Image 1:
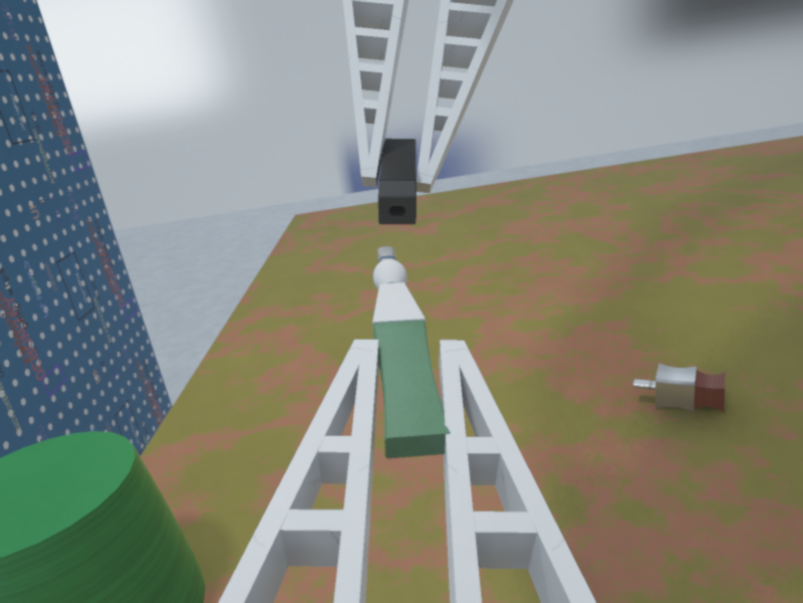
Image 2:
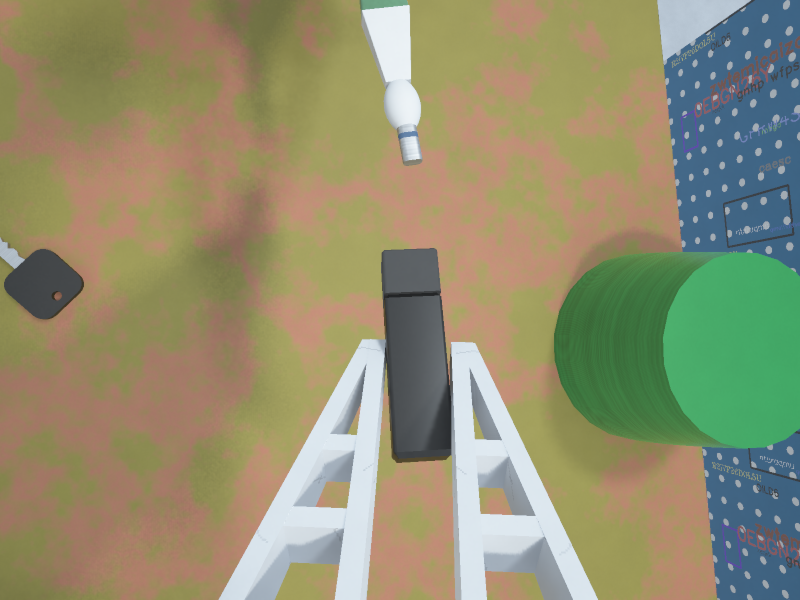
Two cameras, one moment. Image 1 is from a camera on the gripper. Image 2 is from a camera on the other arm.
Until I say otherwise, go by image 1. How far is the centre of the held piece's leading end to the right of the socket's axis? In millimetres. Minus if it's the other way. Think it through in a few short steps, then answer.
Tip at [385, 251], socket at [397, 211]
Gap along the axis ≈ 21.2 mm
Pushed straight in, it lands at [388, 208]
Its miss has a component of 8.9 px to the left
Scale that way ≈ 3.62 px/mm
Offset = 8.9 / 3.62 = 2.5 mm
Answer: -2.5
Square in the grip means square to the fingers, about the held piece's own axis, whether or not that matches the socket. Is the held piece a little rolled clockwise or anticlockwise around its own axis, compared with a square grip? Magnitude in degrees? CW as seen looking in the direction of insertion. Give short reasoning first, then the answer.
Across its tip, its midline runs from [377, 252] to [394, 251]
Square in the fingers, that would run from [377, 251] to [394, 251]
So it's rolled about 0°
Answer: 0°
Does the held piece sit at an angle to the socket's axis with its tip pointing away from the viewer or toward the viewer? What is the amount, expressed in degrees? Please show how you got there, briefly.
Tip at [385, 251]
50 mm back along its center line: [407, 377]
If it were straight, that would be at [376, 404]
The difference has a component of 25.6 px toward the viewer
At about 3.78 px/mm, that's 25.6 / 3.78 = 6.8 mm
Its rear end leans asin(6.8 / 50) = 8° that way, so its tip points away from the viewer
Answer: Away, 8°
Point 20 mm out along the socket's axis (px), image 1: [395, 252]
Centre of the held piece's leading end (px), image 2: [413, 162]
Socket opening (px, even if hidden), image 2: [408, 258]
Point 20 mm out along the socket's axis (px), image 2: [401, 170]
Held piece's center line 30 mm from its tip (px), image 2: [389, 36]
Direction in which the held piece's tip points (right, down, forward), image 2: [0.17, 0.96, -0.22]
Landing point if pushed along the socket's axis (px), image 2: [420, 255]
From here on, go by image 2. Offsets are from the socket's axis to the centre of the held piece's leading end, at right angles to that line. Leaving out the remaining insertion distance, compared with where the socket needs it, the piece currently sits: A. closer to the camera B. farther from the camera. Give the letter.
A
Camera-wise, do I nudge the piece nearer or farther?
farther
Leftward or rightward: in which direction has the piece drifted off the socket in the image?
Rightward
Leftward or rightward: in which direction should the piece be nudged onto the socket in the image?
Leftward
